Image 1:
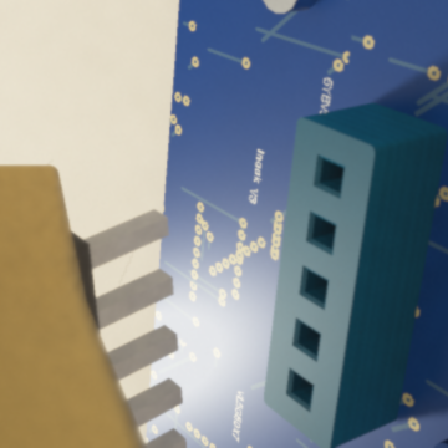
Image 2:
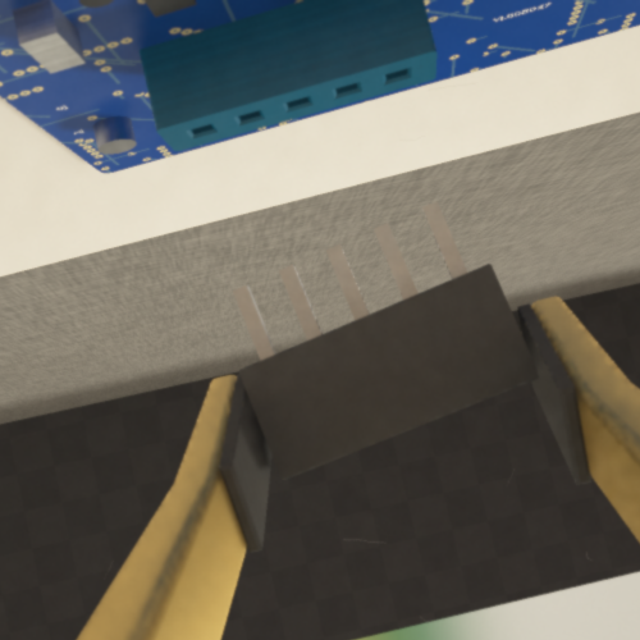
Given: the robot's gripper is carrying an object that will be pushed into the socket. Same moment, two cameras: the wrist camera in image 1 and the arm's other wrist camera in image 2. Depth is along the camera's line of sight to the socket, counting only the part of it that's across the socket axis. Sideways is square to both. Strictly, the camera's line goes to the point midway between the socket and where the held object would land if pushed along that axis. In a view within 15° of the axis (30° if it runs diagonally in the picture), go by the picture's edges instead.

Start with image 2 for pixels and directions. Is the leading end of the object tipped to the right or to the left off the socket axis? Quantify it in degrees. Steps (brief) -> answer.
Leading end at [333, 248]
30 mm back along its center line: [408, 426]
If it were straight, that would be at [377, 435]
The difference has a component of 31.6 px to the right
At about 6.56 px/mm, that's 31.6 / 6.56 = 4.8 mm
Its tail end leans asin(4.8 / 30) = 9° that way, so its leading end points to the left
=> 9° left
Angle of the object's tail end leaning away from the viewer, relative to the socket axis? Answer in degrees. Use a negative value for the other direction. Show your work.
If it were straight, the object would be seen about 79° from end-on
It's seen about 79° from end-on
Its tail end leans 79 - 79 = 0°
=> 0
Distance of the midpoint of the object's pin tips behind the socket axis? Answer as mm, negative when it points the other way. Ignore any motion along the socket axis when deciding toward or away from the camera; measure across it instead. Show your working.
Image 2: leading end at [333, 248], socket at [298, 104]
Image 1: leading end at [171, 337], socket at [313, 287]
Let g be the gap along the axis, d the offset away from image 2's camera, and s the offset to the right in image 2
s ≈ 0.3 mm
In image 2 it looks 22.4 mm out along the axis: 0.94 g + 0.33 d = 22.4
In image 1 it looks 0.3 mm across the axis (down is positive): -0.68 d + 0.73 s = 0.3
Solving: g = 23.9 mm, d = -0.1 mm
=> -0.1
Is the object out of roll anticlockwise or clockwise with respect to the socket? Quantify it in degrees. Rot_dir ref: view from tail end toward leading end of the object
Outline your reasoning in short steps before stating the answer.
Across its leading end, its midline runs from [234, 291] to [437, 202]
Matched to the socket, that would run from [233, 291] to [436, 203]
So it's rolled about 1° anticlockwise
=> 1° anticlockwise
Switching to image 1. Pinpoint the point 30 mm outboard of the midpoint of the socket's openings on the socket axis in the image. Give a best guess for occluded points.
[129, 348]
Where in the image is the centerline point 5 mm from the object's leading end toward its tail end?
[138, 353]
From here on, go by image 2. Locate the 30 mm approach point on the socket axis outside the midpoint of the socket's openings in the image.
[340, 286]
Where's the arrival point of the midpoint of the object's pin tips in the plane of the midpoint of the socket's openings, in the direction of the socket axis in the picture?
[299, 103]
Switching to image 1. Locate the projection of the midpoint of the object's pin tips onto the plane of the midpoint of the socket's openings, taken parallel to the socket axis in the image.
[314, 289]
